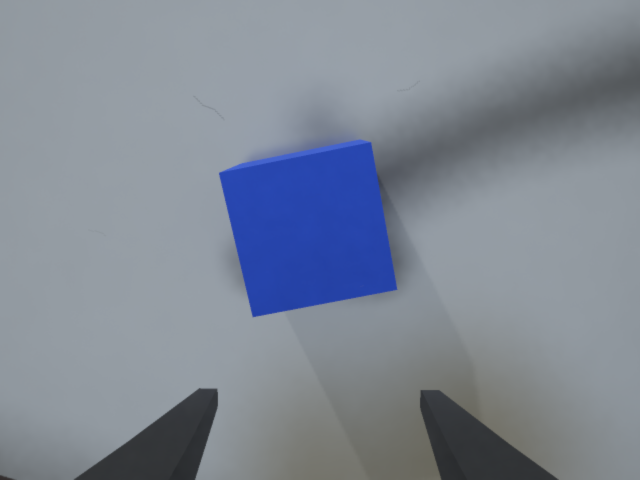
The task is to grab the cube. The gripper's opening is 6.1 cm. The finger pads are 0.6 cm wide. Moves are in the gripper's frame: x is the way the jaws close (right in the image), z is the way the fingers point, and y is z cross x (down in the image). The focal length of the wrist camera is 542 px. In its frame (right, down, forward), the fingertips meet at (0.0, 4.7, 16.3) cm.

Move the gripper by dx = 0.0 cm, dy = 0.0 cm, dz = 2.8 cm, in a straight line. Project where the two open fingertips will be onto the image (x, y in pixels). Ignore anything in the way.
(232, 357) and (405, 359)

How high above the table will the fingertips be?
3.0 cm

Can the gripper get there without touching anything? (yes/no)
yes
